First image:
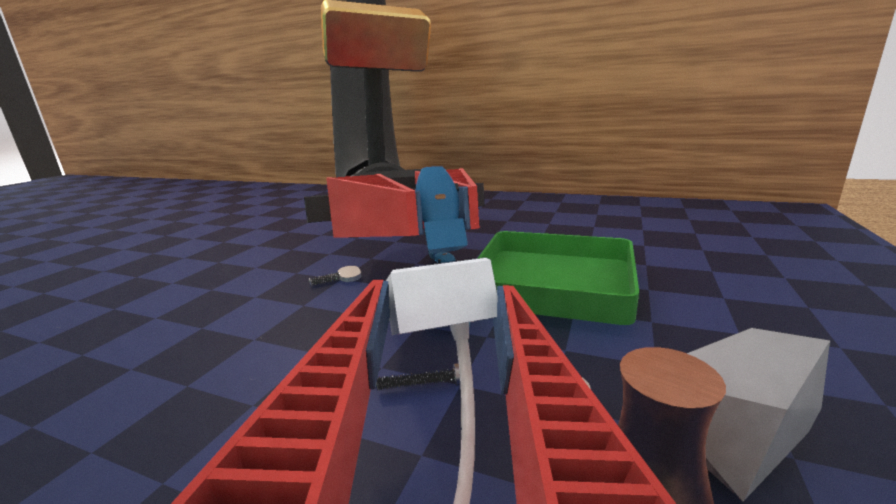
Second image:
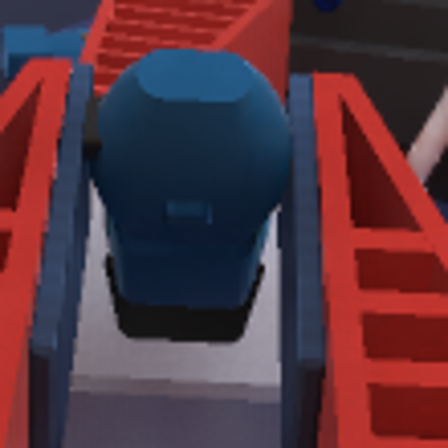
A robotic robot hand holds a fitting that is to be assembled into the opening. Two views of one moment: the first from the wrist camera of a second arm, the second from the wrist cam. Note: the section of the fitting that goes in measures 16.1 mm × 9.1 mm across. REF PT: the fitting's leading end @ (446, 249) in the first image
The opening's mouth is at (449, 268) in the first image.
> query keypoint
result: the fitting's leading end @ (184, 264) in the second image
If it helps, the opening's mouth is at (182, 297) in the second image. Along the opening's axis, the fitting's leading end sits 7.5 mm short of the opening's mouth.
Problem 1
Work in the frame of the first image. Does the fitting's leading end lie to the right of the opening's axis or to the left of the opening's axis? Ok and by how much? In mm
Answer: 0.0 mm
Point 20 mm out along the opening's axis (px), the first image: (441, 219)
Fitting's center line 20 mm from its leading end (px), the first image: (437, 201)
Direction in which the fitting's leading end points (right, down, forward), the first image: [0.17, 0.97, -0.18]
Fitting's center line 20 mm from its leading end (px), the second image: (190, 162)
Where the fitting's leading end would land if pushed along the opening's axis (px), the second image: (182, 297)
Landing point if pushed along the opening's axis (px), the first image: (449, 268)
